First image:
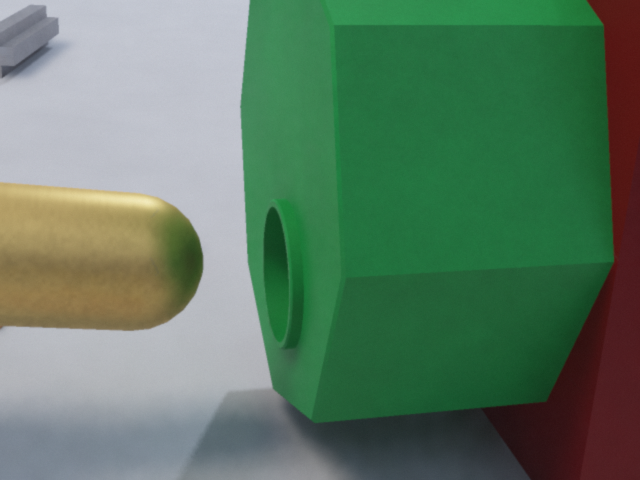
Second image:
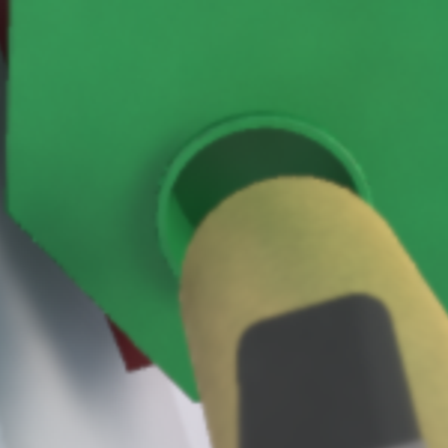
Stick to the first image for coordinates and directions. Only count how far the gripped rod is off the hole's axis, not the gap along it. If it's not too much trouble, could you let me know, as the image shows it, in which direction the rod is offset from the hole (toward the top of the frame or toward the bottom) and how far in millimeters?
Toward the top of the frame, 2.7 mm

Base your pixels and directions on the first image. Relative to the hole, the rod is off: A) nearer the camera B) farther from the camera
B

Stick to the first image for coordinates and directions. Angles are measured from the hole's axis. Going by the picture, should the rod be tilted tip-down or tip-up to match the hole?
tip-up

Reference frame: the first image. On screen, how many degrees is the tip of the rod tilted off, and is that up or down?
6°, down

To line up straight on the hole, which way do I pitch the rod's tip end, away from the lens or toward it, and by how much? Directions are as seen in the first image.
Toward the lens, 5°
